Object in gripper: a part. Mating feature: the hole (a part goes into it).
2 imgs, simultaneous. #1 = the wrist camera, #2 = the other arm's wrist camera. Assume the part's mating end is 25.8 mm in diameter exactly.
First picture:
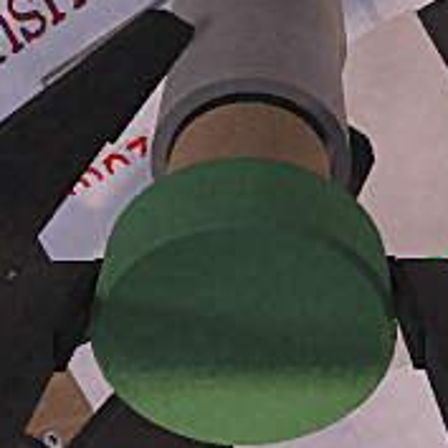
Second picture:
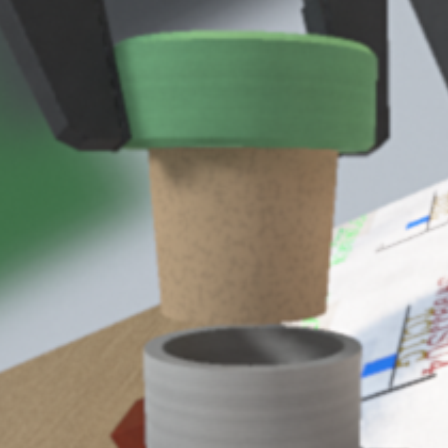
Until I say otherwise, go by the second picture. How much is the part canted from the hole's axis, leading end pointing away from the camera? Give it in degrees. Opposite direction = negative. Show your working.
If it were straight, the part would be seen about 80° from end-on
It's seen about 80° from end-on
Its back end leans 80 - 80 = 0°
Final answer: 0

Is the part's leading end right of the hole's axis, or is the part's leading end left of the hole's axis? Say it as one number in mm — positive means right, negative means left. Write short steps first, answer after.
Leading end at (244, 310), hole at (253, 344)
Gap along the axis ≈ 4.7 mm
Pushed straight in, it lands at (244, 342)
Its miss has a component of 8.8 px left
Scale that way ≈ 6.97 px/mm
Offset = 8.8 / 6.97 = 1.3 mm
Final answer: -1.3

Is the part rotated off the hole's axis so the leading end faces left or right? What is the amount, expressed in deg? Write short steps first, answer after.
Leading end at (244, 310)
30 mm back along its center line: (243, 94)
If it were straight, that would be at (242, 94)
The difference has a component of 1.1 px right
At about 7.31 px/mm, that's 1.1 / 7.31 = 0.2 mm
Its back end leans asin(0.2 / 30) = 0° that way
Final answer: 0°

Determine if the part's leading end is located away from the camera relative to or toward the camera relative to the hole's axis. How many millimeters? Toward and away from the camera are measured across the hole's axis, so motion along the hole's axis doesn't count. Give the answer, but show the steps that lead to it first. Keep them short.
The second picture: leading end at (244, 310), hole at (253, 344)
The first picture: leading end at (249, 170), hole at (250, 164)
Let g be the gap along the axis, d the offset away from the second picture's camera, and s the offset to the right in the second picture
s ≈ -1.3 mm
In the second picture it looks 4.9 mm out along the axis: 0.98 g + 0.21 d = 4.9
In the first picture it looks 0.9 mm out along the axis: 0.56 g - 0.71 d + 0.43 s = 0.9
Solving: g = 4.7 mm, d = 1.6 mm
Final answer: Away, 1.6 mm
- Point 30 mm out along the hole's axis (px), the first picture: (244, 298)
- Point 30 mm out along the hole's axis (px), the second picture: (252, 129)
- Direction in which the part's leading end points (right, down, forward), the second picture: [-0.01, 0.98, 0.18]
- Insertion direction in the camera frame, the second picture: [0.00, 0.98, 0.18]
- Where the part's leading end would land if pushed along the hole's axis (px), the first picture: (249, 153)
